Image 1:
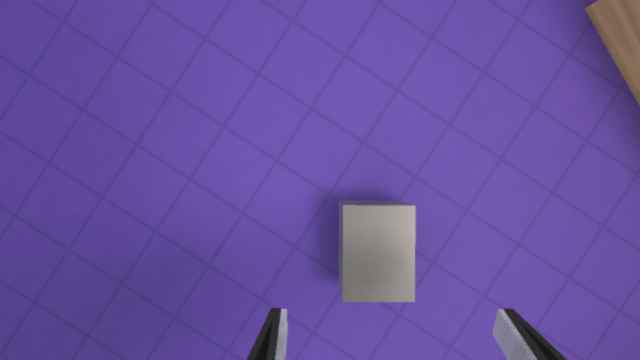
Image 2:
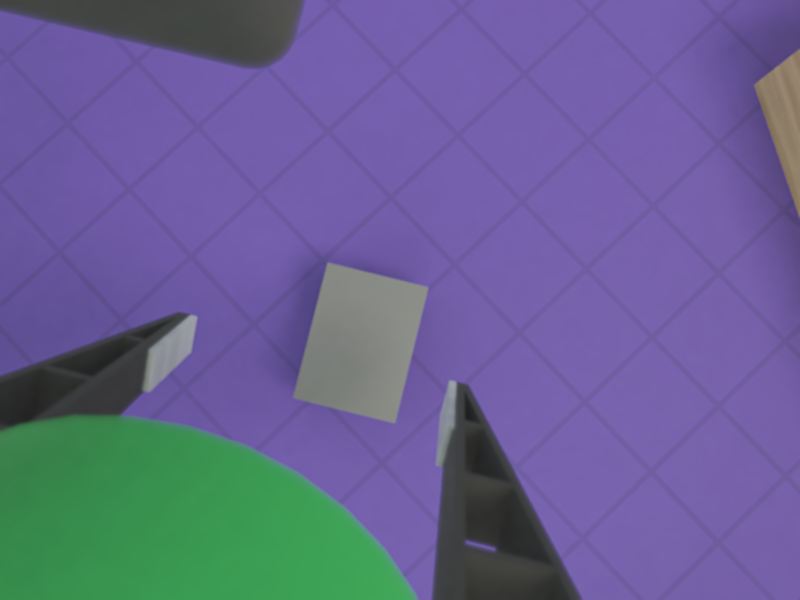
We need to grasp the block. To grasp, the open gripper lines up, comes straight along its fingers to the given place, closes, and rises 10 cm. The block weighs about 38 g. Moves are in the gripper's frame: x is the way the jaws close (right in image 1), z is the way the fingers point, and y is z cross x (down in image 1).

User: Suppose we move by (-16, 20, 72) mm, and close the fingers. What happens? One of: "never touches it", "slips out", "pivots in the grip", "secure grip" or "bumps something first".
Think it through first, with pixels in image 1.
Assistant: Open fingertips: (266, 250) and (392, 250)
Their height above the table: 9 mm
Way in: a finger hits the block at (404, 284).
Answer: bumps something first

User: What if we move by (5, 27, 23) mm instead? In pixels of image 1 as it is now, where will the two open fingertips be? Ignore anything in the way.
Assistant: (306, 335) and (469, 335)
